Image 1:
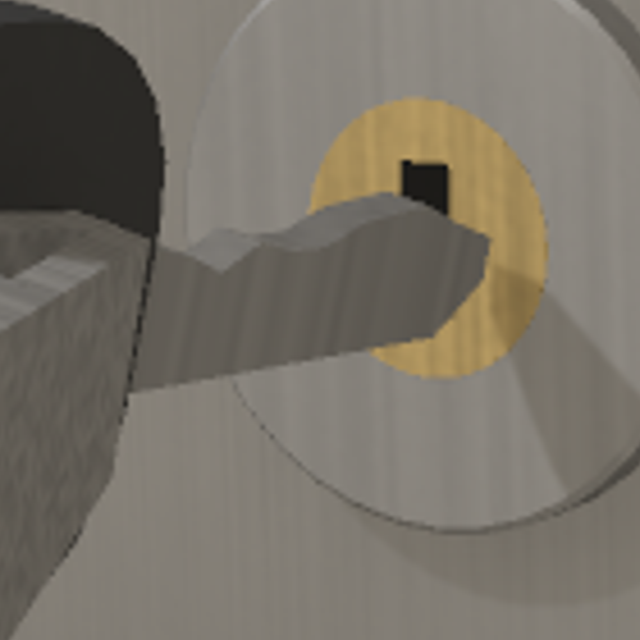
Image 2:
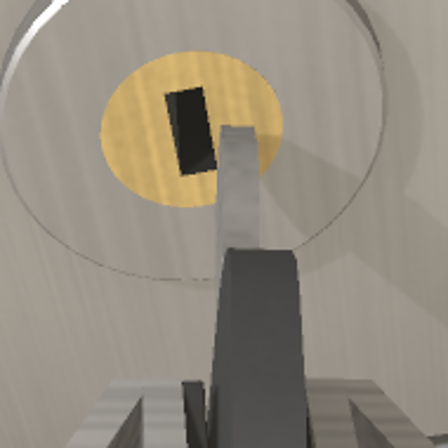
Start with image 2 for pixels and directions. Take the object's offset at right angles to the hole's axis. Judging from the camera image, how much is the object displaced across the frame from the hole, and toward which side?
3 mm toward the right
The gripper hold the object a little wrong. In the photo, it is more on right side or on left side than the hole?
Right side
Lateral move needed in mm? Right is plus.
-3 mm
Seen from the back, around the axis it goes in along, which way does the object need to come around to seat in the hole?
Counterclockwise
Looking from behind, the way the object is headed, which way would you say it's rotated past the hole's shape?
Clockwise.
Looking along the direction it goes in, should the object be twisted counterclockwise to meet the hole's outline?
Yes.
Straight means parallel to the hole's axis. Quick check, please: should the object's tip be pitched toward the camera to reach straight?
Yes
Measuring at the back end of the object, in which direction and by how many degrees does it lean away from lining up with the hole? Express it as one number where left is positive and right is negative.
+3°
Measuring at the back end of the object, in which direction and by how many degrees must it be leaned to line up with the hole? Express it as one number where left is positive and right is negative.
-3°
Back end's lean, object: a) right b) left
b
